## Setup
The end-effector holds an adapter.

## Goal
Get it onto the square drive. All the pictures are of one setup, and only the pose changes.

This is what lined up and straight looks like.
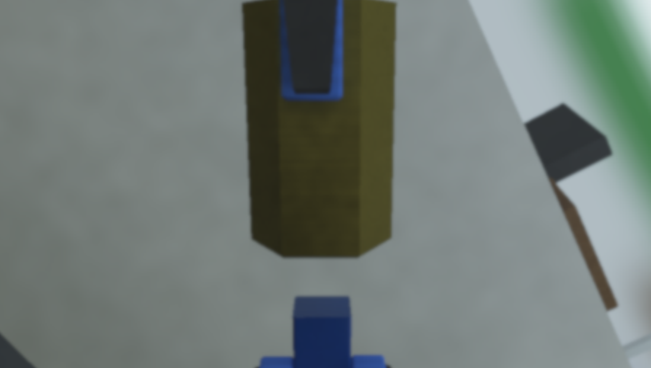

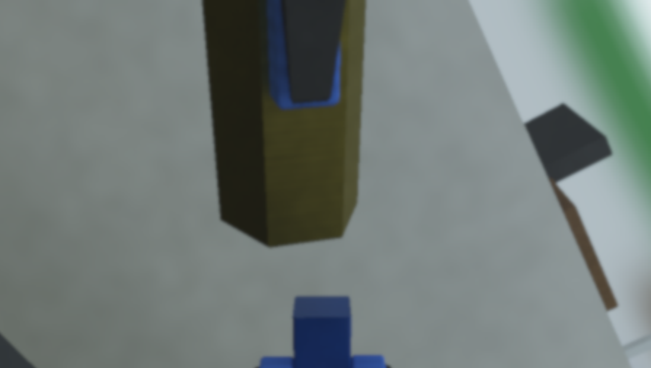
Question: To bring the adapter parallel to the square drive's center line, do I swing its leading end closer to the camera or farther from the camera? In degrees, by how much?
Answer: 16° closer
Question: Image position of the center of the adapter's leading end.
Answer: (290, 212)

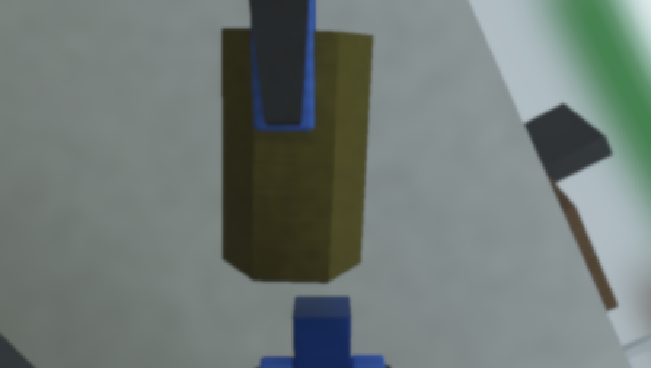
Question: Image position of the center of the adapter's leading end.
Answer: (291, 262)

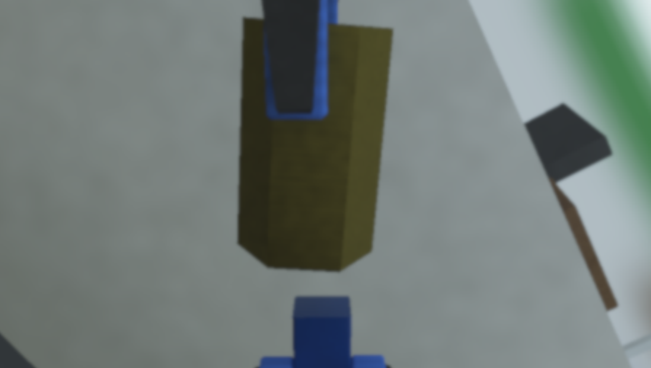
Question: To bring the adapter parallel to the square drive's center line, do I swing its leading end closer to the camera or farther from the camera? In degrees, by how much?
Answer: 3° closer
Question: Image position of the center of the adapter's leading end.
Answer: (304, 249)

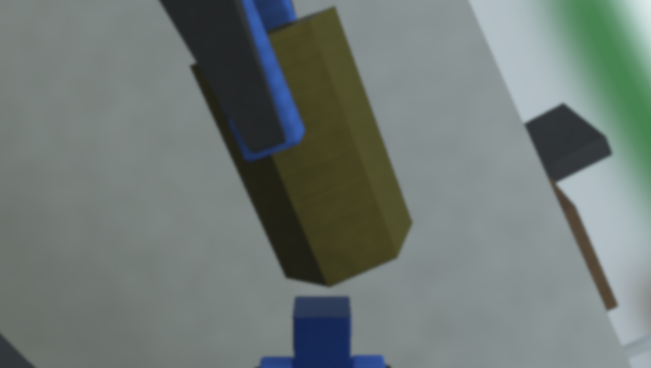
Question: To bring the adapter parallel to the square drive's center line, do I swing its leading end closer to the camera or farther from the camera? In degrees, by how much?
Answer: 7° closer
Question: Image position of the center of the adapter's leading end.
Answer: (350, 252)

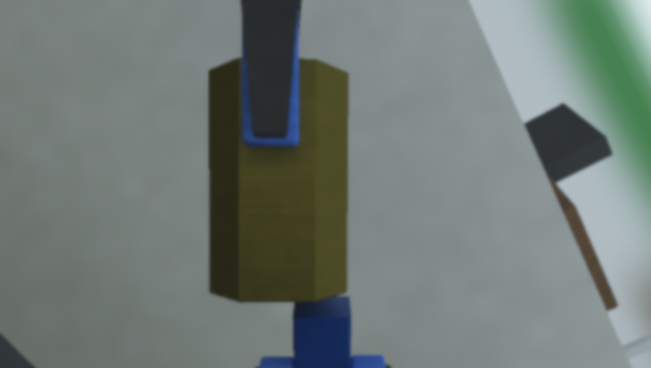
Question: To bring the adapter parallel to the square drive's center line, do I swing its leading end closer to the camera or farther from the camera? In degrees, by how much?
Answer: 13° farther
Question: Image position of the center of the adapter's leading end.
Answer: (278, 293)
